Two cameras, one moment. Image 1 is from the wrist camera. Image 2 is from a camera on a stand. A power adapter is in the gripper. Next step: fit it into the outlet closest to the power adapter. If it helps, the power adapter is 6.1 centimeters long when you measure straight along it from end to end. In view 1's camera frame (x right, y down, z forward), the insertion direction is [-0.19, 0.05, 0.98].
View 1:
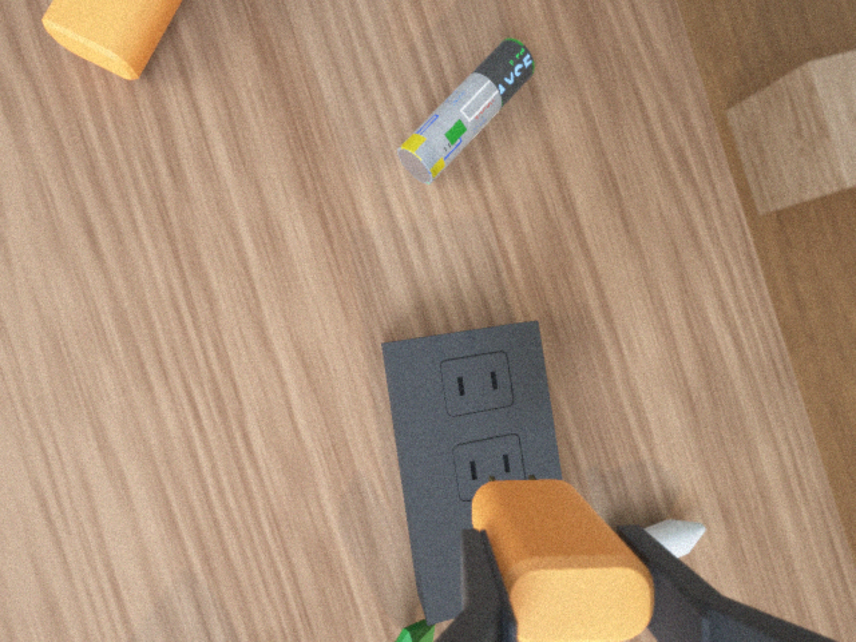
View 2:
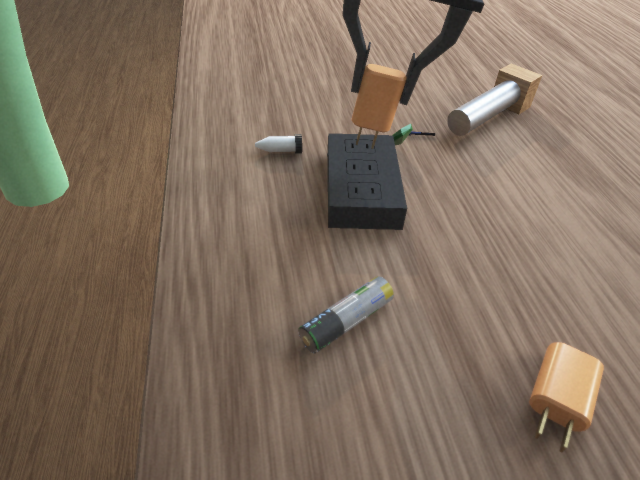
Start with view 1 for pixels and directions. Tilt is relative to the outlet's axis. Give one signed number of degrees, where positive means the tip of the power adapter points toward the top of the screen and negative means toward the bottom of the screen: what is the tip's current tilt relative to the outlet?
5
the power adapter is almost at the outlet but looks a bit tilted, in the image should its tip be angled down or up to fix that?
its tip should be angled down.
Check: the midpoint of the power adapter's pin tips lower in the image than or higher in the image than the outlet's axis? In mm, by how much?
0.2 mm lower
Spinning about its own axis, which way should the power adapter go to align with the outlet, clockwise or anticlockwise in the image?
It should go anticlockwise.
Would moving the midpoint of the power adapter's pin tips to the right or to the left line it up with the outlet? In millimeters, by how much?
0.0 mm
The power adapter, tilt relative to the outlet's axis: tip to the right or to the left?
right
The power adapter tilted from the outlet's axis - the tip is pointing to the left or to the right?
right
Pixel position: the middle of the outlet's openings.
(490, 467)
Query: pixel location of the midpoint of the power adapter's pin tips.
(510, 484)
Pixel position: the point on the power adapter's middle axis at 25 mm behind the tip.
(531, 519)
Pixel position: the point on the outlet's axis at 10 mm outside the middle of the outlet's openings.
(499, 474)
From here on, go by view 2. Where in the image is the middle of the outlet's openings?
(362, 167)
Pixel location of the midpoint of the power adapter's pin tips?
(364, 145)
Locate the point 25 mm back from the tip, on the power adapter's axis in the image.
(372, 116)
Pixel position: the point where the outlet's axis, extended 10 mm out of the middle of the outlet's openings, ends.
(363, 156)
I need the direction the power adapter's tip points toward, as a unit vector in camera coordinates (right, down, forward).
[-0.19, 0.74, 0.65]
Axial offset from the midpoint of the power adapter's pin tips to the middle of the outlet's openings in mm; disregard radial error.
20.7 mm
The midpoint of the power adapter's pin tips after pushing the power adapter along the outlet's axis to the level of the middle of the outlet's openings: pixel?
(362, 167)
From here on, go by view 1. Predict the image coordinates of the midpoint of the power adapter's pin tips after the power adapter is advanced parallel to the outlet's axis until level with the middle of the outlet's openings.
(490, 467)
